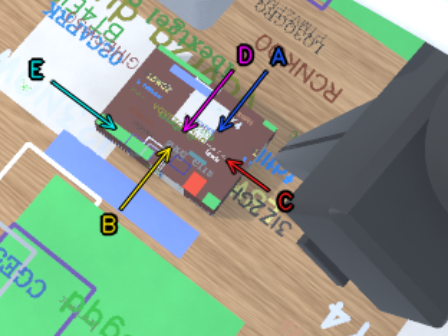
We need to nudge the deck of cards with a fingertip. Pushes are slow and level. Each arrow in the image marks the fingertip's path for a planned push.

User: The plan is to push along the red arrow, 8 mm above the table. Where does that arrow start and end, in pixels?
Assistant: From (268, 190) to (228, 161)

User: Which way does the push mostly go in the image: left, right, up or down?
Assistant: left

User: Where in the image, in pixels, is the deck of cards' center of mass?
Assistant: (185, 129)

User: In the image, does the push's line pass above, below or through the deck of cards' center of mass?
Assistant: Through it

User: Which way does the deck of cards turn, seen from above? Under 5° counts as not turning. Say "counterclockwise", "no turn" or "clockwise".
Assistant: no turn
